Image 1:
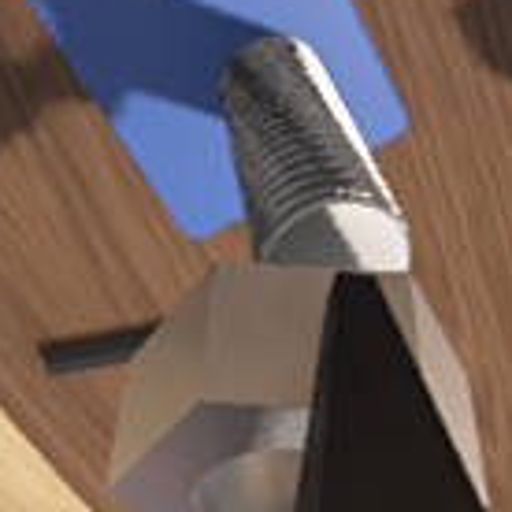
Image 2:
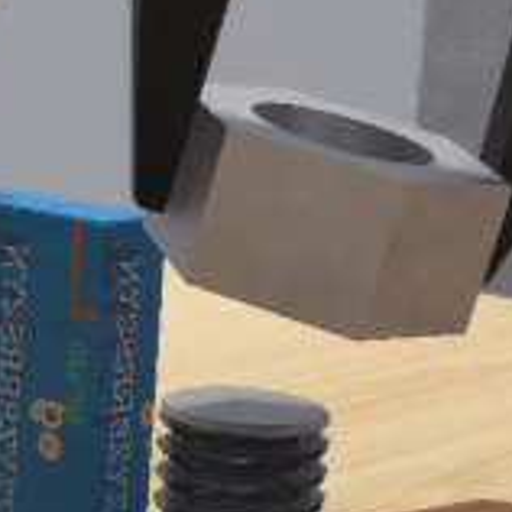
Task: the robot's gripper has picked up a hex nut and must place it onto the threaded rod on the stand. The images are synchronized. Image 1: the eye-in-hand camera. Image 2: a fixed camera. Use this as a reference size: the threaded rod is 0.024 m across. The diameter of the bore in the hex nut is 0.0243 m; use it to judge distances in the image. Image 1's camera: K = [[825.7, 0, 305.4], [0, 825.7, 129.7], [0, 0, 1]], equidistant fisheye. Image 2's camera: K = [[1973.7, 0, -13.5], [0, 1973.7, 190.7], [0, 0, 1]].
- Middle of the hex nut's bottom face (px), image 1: (300, 371)
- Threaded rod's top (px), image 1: (337, 267)
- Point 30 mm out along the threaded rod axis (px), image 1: (389, 407)
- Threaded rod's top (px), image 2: (245, 404)
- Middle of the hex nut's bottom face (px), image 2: (299, 280)
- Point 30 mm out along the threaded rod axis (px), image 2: (261, 185)
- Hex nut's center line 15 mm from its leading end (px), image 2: (331, 172)
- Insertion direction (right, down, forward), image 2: [-0.05, 0.99, 0.13]
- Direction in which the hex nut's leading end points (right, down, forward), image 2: [-0.24, 0.94, 0.25]
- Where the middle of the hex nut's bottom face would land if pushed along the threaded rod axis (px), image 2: (288, 420)
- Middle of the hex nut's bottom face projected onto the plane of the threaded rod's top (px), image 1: (278, 287)
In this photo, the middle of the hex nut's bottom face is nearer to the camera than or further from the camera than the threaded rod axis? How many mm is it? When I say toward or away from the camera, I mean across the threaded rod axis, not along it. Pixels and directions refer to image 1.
0 mm
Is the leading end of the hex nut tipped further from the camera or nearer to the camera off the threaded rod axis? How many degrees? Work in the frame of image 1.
6 degrees nearer
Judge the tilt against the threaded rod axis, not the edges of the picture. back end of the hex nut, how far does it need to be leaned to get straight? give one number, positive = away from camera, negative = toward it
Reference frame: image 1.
-6°
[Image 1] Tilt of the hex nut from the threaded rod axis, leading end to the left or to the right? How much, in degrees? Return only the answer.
12 degrees right
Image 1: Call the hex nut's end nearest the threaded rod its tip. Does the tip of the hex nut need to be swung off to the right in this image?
No.
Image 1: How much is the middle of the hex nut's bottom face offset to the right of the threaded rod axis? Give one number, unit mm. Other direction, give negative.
-9
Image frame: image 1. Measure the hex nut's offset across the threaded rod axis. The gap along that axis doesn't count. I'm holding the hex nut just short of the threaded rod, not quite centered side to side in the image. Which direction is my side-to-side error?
Leftward.
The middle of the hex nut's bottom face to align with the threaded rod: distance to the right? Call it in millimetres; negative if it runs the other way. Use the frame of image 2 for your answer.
-6
